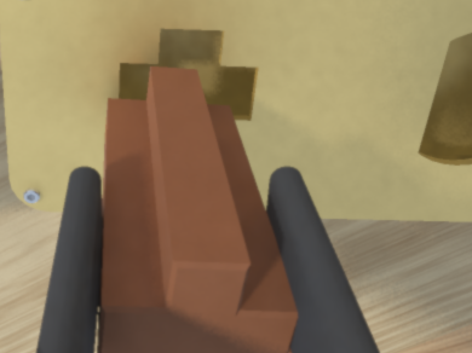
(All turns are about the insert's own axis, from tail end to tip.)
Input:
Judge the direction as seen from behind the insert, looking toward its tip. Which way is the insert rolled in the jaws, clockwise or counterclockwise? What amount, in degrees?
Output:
5° clockwise
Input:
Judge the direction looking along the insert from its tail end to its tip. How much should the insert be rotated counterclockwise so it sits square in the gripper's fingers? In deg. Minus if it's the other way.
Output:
5
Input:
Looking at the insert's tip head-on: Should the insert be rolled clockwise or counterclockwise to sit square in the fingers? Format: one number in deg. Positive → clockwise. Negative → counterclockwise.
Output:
5
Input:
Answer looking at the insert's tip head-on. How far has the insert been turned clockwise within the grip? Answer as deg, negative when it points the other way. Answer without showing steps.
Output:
-5
